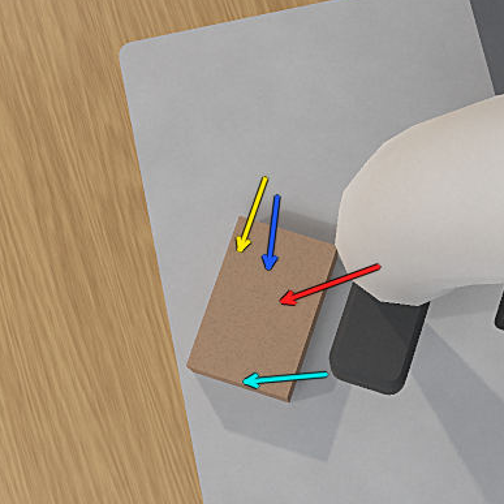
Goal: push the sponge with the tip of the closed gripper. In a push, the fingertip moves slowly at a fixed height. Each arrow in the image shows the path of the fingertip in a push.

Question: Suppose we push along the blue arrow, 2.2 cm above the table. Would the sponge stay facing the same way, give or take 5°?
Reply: Yes.
